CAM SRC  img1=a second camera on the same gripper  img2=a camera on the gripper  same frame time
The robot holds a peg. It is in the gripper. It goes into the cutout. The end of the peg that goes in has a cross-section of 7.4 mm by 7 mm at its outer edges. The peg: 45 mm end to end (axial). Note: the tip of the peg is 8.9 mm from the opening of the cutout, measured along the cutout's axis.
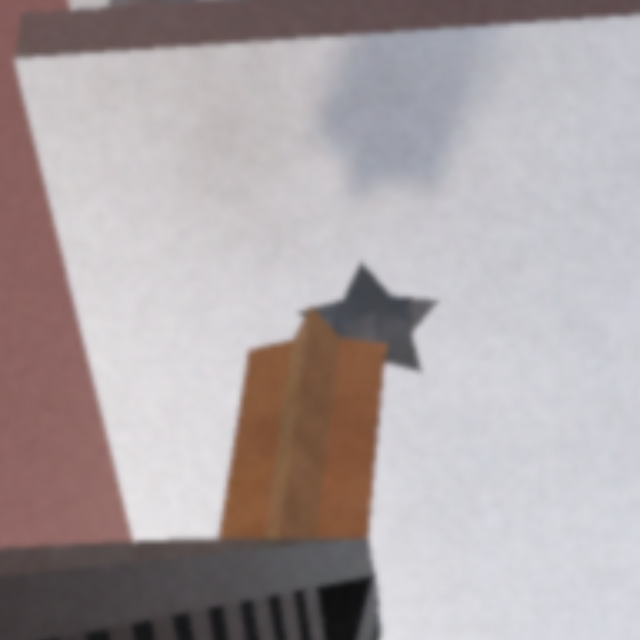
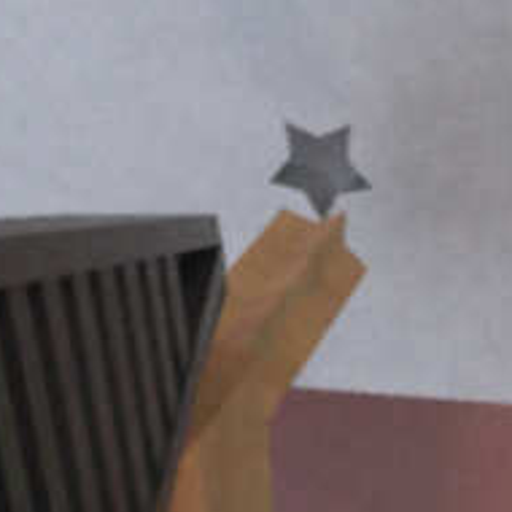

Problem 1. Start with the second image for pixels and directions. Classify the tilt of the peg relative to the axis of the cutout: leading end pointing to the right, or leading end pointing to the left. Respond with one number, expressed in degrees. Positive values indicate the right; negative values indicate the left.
-5
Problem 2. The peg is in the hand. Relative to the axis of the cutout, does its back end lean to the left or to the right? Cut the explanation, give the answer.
Right
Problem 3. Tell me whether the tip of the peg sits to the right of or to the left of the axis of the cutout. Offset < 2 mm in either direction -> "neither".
Right
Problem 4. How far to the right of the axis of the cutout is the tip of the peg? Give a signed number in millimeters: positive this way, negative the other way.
2.4
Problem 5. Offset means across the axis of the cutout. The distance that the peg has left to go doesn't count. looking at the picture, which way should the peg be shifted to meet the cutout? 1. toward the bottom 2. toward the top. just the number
2
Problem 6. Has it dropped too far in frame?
Yes
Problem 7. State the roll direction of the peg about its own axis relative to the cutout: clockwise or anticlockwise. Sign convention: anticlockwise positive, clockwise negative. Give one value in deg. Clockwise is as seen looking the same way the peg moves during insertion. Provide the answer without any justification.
0
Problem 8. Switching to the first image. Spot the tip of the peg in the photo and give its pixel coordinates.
(320, 365)
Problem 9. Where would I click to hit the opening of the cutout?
(371, 325)
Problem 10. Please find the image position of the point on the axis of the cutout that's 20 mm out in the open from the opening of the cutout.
(380, 534)
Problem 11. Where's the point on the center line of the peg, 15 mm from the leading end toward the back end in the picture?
(299, 534)
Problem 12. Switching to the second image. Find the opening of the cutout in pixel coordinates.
(319, 168)
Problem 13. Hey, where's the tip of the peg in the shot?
(316, 251)
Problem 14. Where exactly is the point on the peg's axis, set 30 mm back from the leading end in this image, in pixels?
(192, 414)
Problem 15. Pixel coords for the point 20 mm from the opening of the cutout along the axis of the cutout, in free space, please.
(223, 253)
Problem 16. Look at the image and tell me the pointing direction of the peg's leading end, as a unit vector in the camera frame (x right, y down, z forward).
[0.09, -0.41, 0.91]
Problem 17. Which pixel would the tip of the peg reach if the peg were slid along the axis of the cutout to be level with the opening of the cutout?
(354, 213)
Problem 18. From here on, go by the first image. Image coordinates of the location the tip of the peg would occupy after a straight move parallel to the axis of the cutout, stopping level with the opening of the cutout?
(319, 278)
